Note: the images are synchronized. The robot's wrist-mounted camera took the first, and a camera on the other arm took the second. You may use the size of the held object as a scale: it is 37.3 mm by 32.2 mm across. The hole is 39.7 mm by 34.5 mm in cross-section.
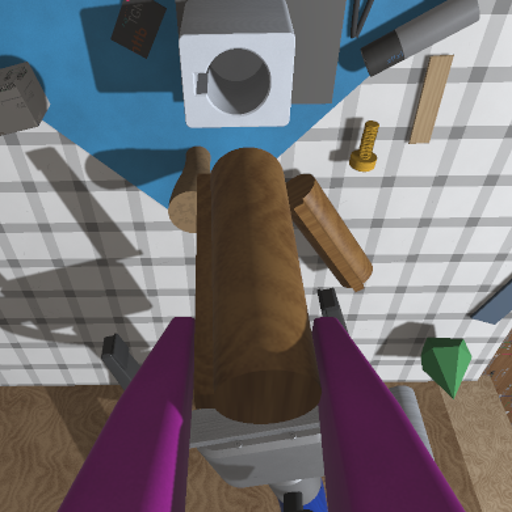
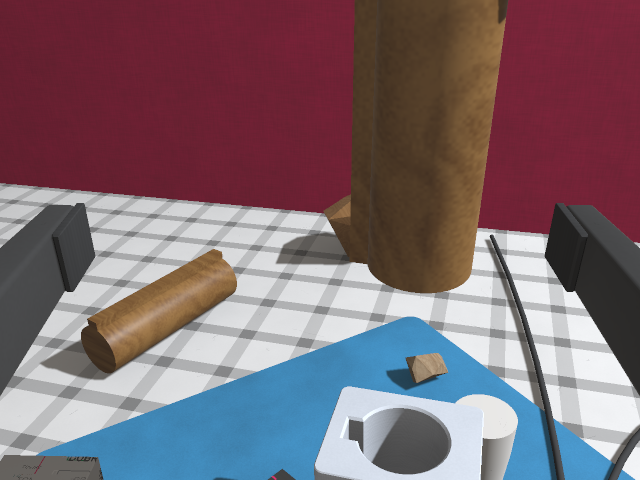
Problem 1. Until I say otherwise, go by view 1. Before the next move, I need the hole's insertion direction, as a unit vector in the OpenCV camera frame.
[0.00, -0.75, 0.67]
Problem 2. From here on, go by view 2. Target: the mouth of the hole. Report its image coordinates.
(402, 437)
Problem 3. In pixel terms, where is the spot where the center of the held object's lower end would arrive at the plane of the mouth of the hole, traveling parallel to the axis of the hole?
(408, 453)
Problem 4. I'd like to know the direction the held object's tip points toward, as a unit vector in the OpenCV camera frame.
[0.01, 0.87, 0.49]
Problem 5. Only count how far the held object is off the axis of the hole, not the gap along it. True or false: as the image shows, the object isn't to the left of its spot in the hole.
True
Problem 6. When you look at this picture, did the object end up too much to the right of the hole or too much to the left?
right
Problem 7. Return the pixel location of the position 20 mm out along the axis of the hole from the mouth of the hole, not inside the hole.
(405, 396)
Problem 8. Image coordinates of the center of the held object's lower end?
(418, 264)
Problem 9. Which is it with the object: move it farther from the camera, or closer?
Move it farther from the camera, 8 mm.
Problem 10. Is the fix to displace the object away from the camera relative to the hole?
Yes
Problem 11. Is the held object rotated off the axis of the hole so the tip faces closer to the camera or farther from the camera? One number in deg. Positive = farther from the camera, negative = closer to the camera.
3
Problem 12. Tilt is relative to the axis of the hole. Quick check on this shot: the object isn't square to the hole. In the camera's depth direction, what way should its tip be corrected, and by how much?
Toward the camera, 3°
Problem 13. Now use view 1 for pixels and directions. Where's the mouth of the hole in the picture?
(237, 83)
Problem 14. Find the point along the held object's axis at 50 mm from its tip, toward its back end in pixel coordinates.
(254, 261)
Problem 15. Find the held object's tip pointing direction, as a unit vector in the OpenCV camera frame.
[-0.03, -0.78, 0.63]
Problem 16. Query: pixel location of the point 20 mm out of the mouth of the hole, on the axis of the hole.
(237, 100)
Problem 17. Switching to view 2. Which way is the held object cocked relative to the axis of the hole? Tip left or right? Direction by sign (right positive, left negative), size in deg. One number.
-1
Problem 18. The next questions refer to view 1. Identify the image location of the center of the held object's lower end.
(246, 180)
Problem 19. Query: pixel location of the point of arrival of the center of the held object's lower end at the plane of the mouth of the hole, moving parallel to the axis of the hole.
(242, 98)
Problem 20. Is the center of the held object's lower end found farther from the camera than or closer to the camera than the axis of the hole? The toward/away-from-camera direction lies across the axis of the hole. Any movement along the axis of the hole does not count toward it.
farther
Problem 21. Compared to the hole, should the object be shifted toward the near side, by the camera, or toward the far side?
Toward the near side, 8 mm.
